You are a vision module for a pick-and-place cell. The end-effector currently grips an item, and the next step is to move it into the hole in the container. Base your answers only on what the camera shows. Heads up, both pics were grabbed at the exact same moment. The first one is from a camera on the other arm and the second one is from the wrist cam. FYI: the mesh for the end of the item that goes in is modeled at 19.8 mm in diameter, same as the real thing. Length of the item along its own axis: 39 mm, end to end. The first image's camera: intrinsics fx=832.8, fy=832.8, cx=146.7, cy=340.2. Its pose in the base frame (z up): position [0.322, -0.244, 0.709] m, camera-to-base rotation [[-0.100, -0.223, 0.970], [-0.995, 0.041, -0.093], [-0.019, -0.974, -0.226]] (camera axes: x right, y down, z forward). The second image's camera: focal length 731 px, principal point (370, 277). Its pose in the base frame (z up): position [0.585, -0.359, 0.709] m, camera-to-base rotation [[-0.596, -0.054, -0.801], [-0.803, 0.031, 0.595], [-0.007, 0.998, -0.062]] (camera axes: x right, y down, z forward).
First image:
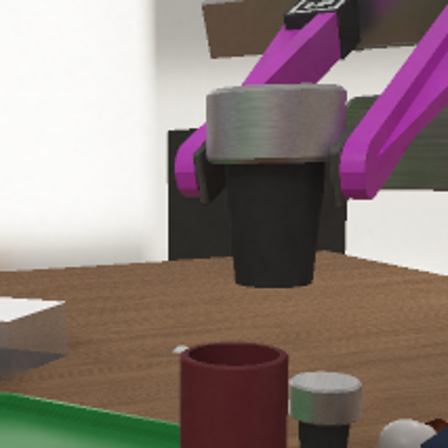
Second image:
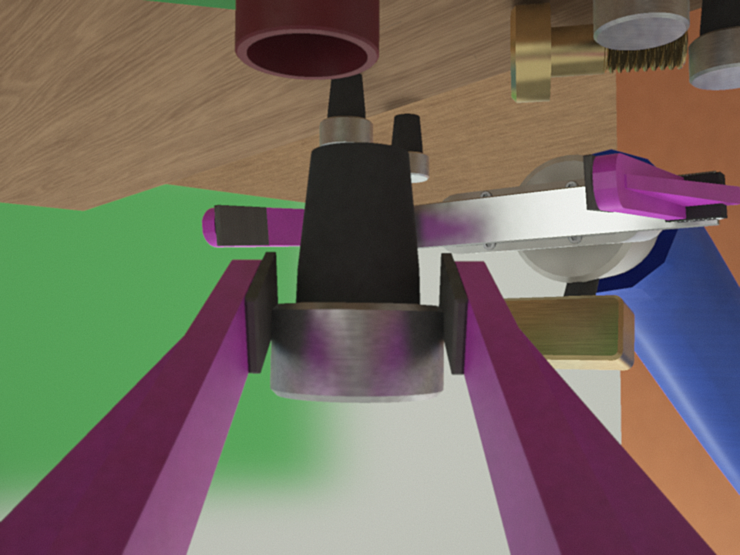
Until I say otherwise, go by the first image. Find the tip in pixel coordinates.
(273, 282)

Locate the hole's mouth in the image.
(233, 353)

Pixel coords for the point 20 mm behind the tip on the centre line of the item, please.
(274, 185)

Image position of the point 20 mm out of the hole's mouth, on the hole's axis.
(234, 263)

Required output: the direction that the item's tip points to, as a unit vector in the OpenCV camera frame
[0.02, 0.97, 0.22]

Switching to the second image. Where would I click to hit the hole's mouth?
(307, 56)

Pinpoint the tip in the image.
(360, 154)

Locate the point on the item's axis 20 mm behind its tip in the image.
(358, 276)

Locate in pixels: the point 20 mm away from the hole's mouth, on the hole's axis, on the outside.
(306, 176)

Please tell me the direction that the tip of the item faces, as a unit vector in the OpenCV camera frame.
[0.01, -1.00, 0.06]

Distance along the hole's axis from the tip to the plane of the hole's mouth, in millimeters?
16.4 mm

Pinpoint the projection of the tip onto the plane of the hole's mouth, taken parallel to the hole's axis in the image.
(360, 56)

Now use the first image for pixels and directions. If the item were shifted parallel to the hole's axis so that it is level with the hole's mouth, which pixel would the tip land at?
(272, 357)

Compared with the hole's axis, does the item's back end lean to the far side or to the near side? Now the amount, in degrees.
0 degrees

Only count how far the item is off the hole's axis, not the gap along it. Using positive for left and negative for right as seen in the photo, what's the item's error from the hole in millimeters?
-8.3 mm

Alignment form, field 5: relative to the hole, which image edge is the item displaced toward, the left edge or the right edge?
Right edge

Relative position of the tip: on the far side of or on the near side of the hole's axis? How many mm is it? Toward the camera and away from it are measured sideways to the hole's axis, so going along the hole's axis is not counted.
3.1 mm to the near side

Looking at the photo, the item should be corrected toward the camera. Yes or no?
No

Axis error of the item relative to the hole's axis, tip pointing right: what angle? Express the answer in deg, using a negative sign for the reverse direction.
0
